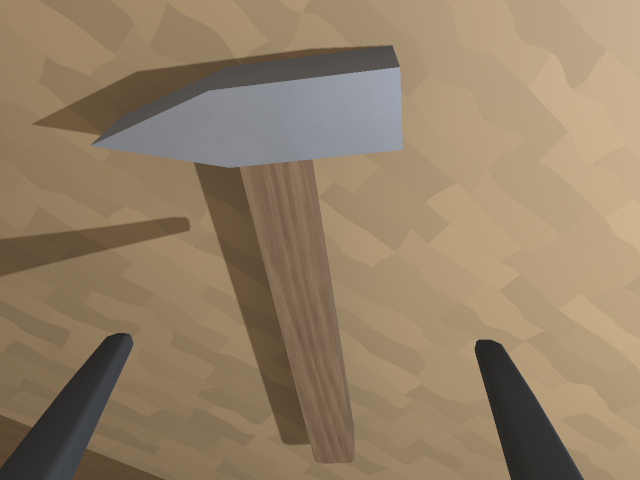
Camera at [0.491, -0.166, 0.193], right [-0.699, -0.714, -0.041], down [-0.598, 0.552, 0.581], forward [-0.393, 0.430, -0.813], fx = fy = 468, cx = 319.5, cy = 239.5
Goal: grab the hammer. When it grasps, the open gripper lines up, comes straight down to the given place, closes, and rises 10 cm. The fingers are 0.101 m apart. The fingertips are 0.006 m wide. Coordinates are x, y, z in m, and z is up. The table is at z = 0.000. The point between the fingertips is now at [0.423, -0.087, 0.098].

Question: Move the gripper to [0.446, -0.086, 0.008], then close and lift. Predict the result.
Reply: It's held firmly, and lifts cleanly.

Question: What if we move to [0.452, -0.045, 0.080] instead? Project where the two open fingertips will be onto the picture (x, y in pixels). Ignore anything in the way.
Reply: [13, 309] and [306, 314]

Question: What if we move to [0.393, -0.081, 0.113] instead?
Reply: [188, 433] and [526, 442]

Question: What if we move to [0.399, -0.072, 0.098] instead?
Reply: [171, 397] and [479, 404]

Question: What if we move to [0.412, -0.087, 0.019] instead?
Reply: [218, 217] and [447, 218]

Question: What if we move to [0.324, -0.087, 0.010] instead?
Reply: [351, 310] and [544, 313]

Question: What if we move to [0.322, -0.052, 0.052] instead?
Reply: [302, 406] and [509, 411]

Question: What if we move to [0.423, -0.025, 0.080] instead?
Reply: [62, 377] and [323, 382]
